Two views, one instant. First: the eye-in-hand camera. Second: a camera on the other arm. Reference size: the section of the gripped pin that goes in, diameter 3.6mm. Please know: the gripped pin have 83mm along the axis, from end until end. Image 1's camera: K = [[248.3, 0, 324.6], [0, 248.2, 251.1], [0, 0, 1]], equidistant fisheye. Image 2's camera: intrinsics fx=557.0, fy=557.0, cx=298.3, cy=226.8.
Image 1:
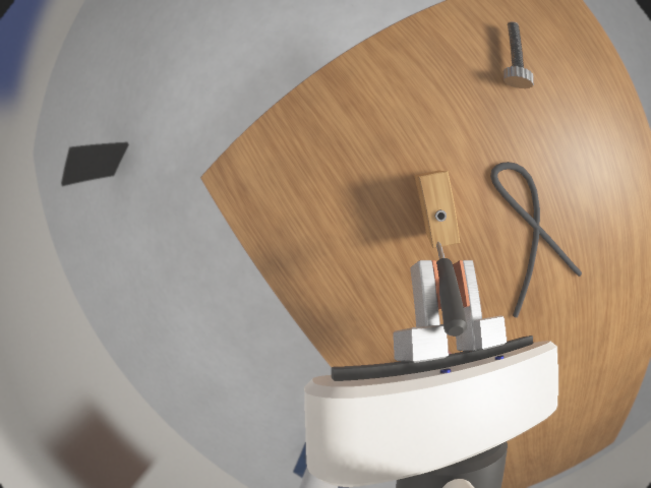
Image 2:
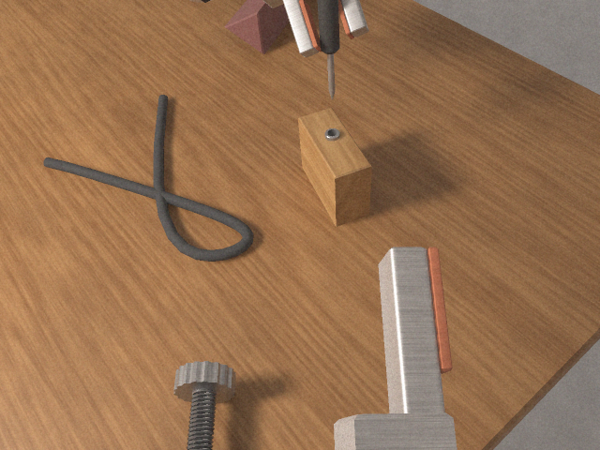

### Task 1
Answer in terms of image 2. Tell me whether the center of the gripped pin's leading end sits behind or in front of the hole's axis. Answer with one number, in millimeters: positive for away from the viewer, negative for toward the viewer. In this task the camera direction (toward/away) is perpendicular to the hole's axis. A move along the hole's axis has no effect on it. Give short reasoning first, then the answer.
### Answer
Image 2: tip at (332, 99), hole at (332, 132)
Image 1: tip at (437, 241), hole at (441, 216)
Let g be the gap along the axis, d the offset away from image 2's camera, and s the offset to the right in image 2
s ≈ 0.6 mm
In image 2 it looks 19.0 mm out along the axis: 0.74 g + 0.68 d = 19.0
In image 1 it looks 13.9 mm across the axis (down is positive): 0.83 d + 0.56 s = 13.9
Solving: g = 10.7 mm, d = 16.3 mm
So: 16.3

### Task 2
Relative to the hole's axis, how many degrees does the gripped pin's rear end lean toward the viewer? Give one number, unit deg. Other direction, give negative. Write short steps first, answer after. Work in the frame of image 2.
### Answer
Tip at (332, 99)
50 mm back along its center line: (328, 12)
If it were straight, that would be at (330, 21)
The difference has a component of 10.6 px away from the viewer
At about 1.08 px/mm, that's 10.6 / 1.08 = 9.8 mm
Its rear end leans asin(9.8 / 50) = 11° that way, so its tip points toward the viewer
So: -11
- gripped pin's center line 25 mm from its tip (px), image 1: (442, 260)
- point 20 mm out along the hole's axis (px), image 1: (446, 221)
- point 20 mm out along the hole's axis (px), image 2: (331, 105)
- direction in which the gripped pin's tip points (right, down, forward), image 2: [0.08, 0.76, 0.65]
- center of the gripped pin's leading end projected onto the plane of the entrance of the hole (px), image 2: (332, 113)
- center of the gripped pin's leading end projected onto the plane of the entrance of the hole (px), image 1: (435, 237)
